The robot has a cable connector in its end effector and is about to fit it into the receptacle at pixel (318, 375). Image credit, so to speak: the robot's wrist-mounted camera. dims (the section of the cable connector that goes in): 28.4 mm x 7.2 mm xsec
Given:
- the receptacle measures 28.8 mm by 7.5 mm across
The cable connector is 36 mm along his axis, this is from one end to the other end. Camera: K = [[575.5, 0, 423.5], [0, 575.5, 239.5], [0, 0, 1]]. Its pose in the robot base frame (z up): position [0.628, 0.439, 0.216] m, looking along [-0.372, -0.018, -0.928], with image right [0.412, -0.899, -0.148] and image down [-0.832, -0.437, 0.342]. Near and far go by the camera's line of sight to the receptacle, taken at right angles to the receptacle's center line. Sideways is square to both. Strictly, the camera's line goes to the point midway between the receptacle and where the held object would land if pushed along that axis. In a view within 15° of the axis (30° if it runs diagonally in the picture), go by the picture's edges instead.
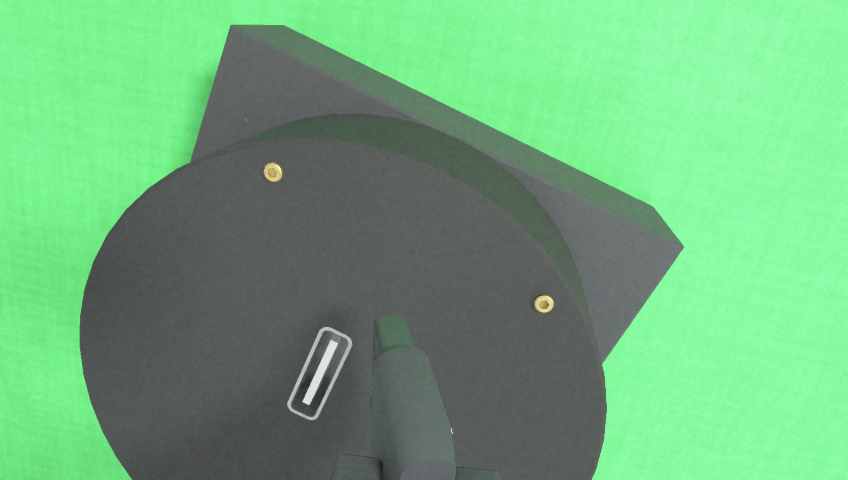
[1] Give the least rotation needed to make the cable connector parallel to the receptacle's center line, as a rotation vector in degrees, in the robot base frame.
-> [-24, 2, 0]
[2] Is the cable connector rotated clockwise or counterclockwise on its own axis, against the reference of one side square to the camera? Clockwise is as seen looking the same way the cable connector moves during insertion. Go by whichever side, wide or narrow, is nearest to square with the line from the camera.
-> Clockwise
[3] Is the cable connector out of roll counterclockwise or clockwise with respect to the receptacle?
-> Counterclockwise
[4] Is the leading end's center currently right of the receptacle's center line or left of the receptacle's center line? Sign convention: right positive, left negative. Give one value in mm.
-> 14.2
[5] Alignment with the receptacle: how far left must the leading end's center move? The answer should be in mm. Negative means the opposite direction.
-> 14.2
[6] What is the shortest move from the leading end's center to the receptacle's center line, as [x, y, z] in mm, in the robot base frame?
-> [-27.7, 14.1, 0.0]
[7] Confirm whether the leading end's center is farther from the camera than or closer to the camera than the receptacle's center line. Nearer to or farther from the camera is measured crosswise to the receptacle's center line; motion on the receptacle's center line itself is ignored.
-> Closer
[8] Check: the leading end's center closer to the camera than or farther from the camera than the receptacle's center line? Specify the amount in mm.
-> Closer, 27.7 mm
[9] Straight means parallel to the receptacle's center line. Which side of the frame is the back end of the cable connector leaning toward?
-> Right
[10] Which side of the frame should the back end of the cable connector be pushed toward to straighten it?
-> Left
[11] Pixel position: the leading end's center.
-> (388, 366)
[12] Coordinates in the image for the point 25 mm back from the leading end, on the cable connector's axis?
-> (410, 461)
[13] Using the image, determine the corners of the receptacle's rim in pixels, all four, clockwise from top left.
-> (324, 328), (350, 340), (313, 418), (289, 407)
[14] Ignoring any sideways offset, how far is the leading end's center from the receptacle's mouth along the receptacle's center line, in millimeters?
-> 22.4 mm
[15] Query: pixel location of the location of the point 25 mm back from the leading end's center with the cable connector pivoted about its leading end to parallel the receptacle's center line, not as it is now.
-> (359, 442)
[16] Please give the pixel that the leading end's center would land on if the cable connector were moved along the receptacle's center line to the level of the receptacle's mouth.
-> (406, 318)
